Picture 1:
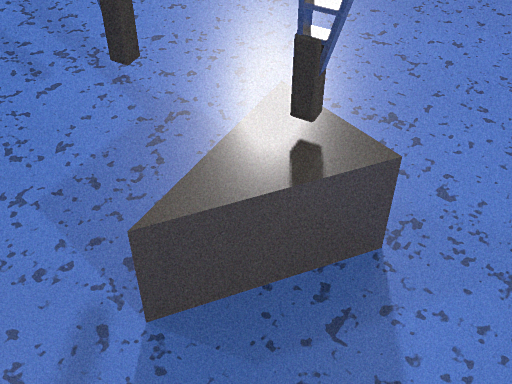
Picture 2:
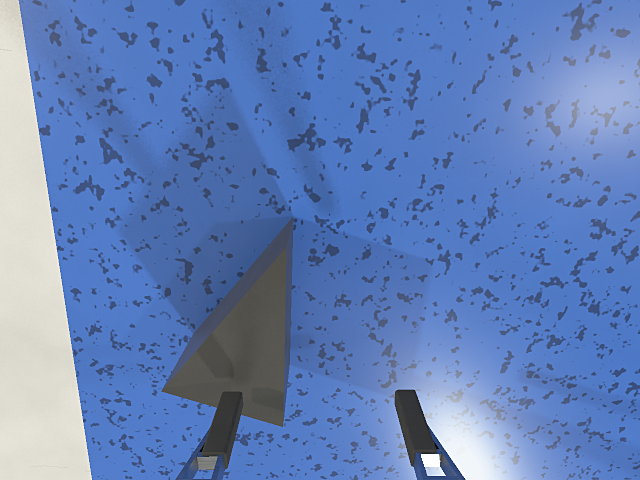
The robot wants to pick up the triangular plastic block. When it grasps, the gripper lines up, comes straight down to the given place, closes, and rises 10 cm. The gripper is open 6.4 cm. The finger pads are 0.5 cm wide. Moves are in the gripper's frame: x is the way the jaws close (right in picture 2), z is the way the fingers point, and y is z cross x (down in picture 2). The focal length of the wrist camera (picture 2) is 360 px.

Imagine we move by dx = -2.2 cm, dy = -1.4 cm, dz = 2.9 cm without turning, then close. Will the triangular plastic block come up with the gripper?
No

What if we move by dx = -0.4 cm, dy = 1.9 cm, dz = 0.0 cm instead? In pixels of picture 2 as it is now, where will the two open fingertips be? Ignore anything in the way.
(237, 433) and (382, 431)

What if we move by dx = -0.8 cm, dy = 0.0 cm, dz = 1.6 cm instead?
(231, 372) and (369, 371)
